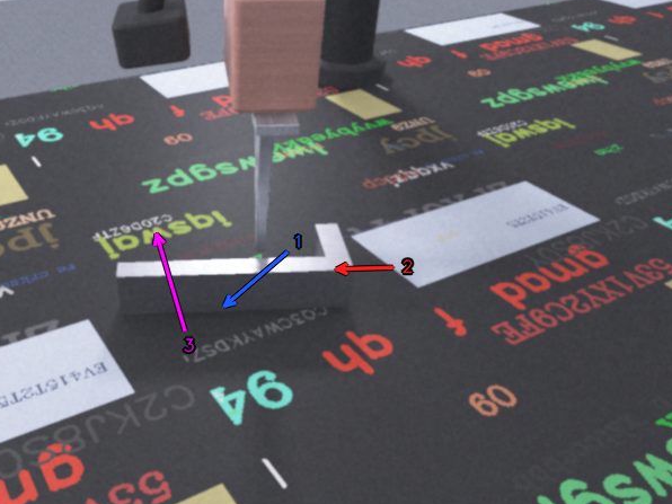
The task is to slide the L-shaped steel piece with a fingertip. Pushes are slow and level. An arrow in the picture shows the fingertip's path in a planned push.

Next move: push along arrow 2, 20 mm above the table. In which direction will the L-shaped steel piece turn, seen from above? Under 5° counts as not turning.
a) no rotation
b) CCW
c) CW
a
